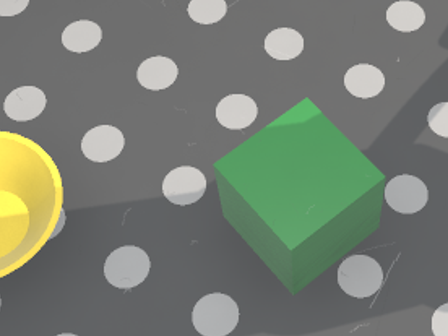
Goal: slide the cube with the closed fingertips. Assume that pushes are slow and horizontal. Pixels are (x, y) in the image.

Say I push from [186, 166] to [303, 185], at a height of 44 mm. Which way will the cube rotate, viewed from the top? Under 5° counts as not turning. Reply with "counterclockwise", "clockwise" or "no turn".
counterclockwise
